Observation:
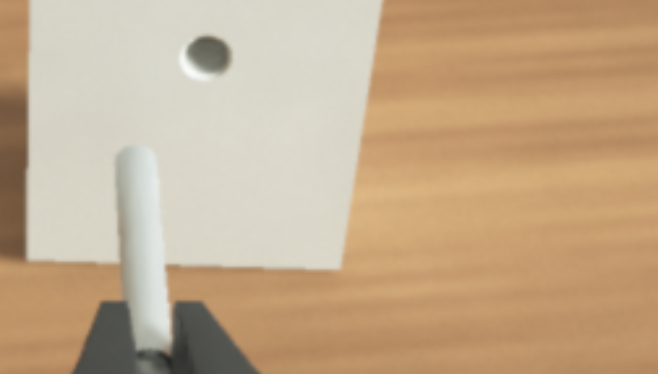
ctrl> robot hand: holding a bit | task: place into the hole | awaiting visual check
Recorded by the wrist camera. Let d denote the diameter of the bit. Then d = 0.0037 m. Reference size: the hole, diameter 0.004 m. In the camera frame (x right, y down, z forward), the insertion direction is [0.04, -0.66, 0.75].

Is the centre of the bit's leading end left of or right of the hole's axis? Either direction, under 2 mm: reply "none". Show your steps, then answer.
Leading end at (134, 159), hole at (206, 57)
Gap along the axis ≈ 5.0 mm
Pushed straight in, it lands at (134, 126)
Its miss has a component of 74.5 px left
Scale that way ≈ 11.17 px/mm
Offset = 74.5 / 11.17 = 6.7 mm
=> Left

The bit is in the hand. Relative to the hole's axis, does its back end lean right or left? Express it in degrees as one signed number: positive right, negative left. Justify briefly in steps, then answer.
Leading end at (134, 159)
20 mm back along its center line: (145, 309)
If it were straight, that would be at (136, 306)
The difference has a component of 9.0 px right
At about 12.35 px/mm, that's 9.0 / 12.35 = 0.7 mm
Its back end leans asin(0.7 / 20) = 2° that way, so its leading end points left
=> +2

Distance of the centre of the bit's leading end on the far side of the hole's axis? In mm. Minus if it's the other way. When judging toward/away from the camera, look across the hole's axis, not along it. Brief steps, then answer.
Leading end at (134, 159), hole at (206, 57)
Gap along the axis ≈ 5.0 mm
Pushed straight in, it lands at (134, 126)
Its miss has a component of 65.5 px farther from the camera
Scale that way ≈ 9.26 px/mm
Offset = 65.5 / 9.26 = 7.1 mm
=> +7.1

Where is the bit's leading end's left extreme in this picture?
(113, 160)

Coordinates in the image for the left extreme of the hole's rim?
(184, 58)

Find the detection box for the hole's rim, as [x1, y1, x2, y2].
[184, 38, 229, 76]

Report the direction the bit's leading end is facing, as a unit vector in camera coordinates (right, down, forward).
[0.00, -0.67, 0.74]

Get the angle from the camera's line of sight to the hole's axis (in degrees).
33

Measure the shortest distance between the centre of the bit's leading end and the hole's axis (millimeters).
9.7
